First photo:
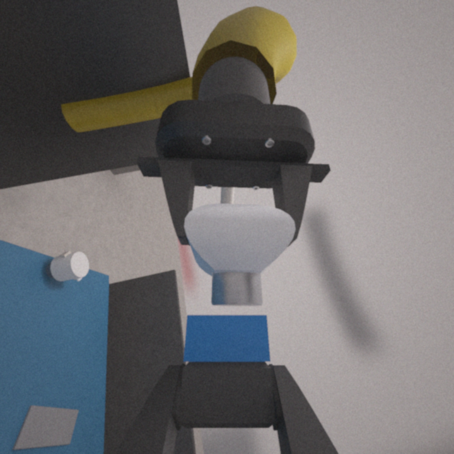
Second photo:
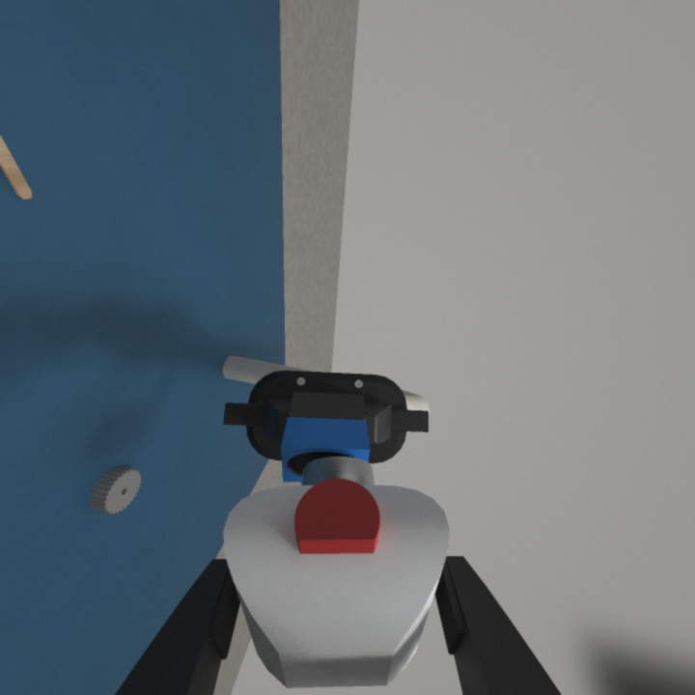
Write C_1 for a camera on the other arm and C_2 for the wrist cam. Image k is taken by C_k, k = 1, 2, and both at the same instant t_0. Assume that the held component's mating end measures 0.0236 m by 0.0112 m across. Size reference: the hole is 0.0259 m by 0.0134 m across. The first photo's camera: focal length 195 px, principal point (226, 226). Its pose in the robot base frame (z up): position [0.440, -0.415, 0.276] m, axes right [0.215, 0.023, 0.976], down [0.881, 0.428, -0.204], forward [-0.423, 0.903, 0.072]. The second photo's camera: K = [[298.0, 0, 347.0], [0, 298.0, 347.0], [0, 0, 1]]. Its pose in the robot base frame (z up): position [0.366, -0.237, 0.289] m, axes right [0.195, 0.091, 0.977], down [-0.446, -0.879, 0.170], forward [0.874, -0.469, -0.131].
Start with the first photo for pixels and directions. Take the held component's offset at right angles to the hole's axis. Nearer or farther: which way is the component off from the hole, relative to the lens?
Farther
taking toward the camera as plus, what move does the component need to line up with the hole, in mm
+5 mm
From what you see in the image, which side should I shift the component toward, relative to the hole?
The left
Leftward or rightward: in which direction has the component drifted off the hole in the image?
Rightward
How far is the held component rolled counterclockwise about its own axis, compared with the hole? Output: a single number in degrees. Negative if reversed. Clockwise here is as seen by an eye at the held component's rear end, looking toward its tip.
3
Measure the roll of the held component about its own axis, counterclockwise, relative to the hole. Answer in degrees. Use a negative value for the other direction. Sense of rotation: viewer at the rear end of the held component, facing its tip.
3
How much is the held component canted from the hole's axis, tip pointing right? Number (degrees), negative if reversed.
0
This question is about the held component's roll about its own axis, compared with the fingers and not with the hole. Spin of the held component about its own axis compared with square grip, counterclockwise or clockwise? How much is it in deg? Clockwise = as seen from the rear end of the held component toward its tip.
0 degrees
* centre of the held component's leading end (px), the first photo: (237, 305)
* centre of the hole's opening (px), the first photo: (226, 315)
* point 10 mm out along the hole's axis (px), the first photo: (226, 290)
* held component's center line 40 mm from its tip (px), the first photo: (235, 225)
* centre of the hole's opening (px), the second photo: (324, 466)
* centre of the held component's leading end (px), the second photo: (338, 467)
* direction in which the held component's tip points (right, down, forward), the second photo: [-0.02, -0.47, 0.88]
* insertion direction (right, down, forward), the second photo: [-0.02, -0.47, 0.88]
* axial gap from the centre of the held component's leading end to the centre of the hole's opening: 4 mm
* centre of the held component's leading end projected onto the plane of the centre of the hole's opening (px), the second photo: (338, 457)
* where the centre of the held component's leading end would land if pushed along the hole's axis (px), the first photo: (237, 315)
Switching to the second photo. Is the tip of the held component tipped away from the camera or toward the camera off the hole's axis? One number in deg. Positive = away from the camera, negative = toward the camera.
0
